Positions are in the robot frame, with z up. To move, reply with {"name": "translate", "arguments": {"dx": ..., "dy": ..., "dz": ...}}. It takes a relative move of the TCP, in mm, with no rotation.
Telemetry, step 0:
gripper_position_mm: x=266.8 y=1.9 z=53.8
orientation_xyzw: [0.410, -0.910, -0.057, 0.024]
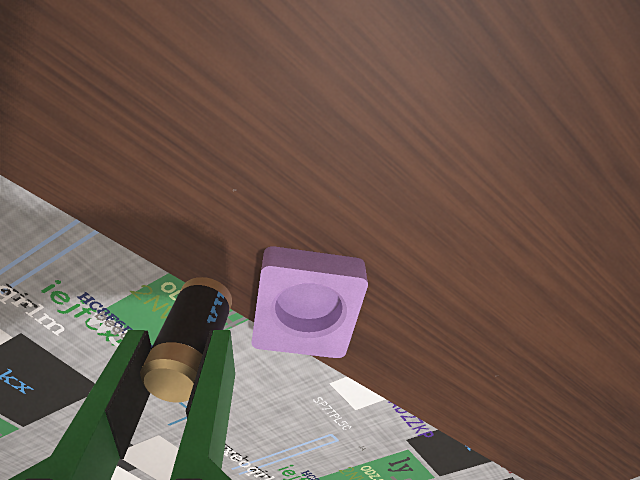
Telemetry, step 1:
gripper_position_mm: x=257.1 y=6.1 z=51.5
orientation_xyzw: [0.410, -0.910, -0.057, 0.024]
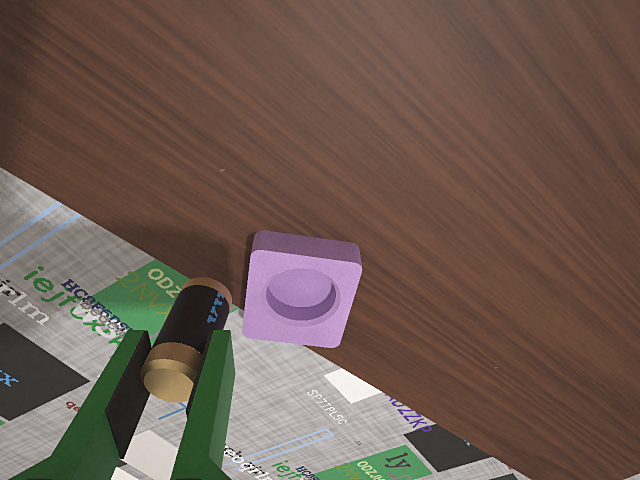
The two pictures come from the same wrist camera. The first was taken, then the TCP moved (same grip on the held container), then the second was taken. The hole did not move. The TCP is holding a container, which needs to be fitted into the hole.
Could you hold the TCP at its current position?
{"name": "translate", "arguments": {"dx": 0.0, "dy": 0.0, "dz": 0.0}}

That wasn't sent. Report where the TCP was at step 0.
x=266.8 y=1.9 z=53.8
